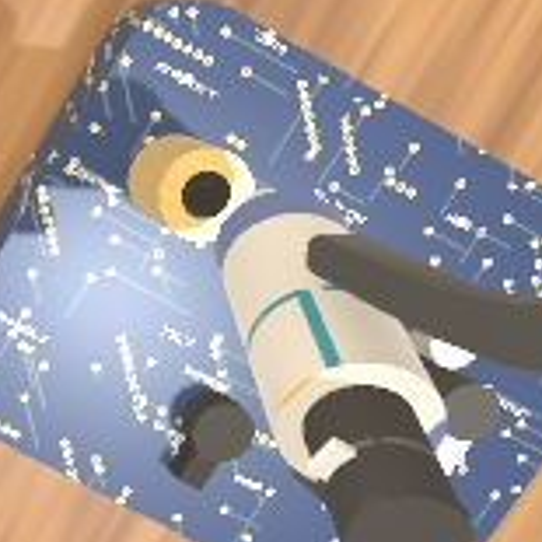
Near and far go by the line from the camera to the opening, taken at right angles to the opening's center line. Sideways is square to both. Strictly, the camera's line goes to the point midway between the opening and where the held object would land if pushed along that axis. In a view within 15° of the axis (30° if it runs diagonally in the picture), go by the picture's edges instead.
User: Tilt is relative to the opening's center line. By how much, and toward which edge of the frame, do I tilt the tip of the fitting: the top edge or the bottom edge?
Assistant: 20° toward the bottom edge

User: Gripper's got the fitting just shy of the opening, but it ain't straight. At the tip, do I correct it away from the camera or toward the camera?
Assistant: Toward

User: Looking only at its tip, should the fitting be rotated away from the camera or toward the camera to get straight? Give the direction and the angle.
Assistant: Toward the camera, 4°

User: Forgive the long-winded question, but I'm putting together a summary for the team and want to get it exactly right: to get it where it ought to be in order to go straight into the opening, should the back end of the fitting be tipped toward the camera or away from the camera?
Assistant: Away

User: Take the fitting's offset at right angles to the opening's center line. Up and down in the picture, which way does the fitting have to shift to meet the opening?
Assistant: Down

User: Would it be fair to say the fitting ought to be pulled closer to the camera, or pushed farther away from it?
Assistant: pulled
